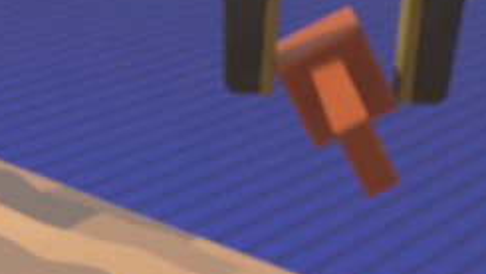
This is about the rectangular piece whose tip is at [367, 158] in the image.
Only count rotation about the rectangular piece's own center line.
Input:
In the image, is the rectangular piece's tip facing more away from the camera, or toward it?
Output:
toward

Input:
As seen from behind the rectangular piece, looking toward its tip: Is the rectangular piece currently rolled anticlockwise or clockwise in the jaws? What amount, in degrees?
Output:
clockwise, 31°

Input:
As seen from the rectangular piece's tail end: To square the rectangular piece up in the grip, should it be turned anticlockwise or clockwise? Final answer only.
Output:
anticlockwise
